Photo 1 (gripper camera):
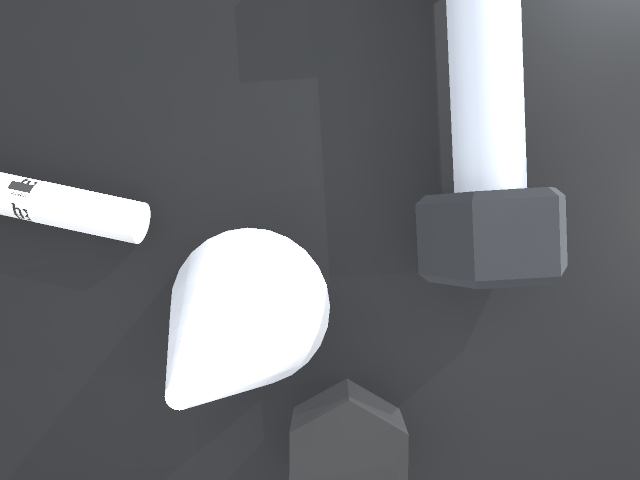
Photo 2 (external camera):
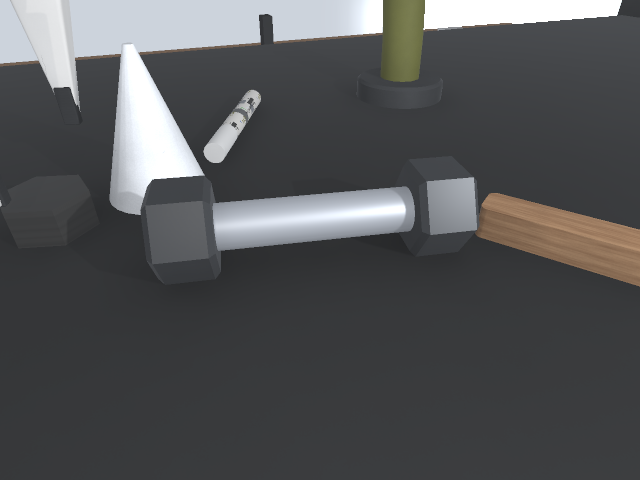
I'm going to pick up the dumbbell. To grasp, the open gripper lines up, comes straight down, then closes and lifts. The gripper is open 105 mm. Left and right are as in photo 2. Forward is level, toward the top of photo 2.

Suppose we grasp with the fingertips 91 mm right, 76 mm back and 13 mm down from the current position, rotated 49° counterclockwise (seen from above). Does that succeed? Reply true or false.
false
